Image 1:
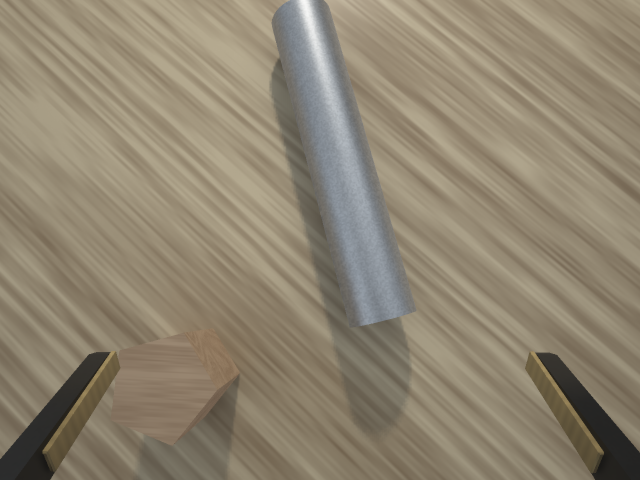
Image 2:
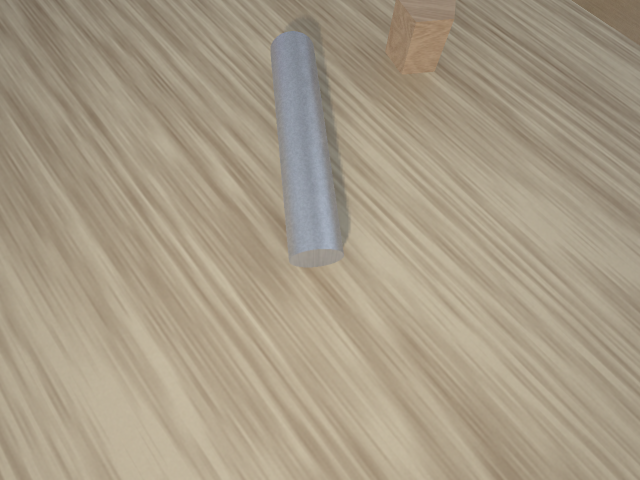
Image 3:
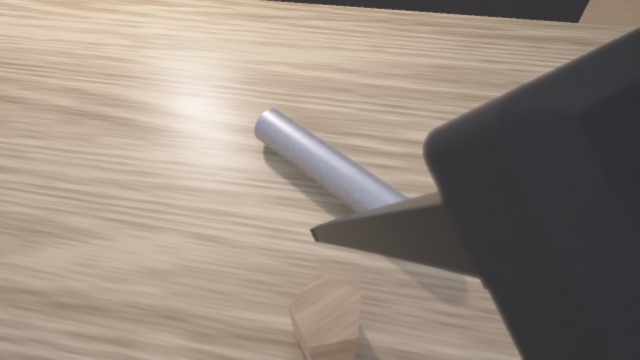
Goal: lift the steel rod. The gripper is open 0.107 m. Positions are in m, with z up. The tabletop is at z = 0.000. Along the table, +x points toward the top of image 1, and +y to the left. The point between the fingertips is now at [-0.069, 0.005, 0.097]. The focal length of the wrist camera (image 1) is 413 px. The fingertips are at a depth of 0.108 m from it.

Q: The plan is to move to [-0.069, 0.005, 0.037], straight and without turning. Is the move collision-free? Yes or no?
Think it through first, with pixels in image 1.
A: Path of the gripper's tip: [322, 359] to [322, 342]
Height above the table: 0.097 m to 0.037 m
After 0.051 m, a finger hits the pentagonal block at [183, 349].
Answer: No
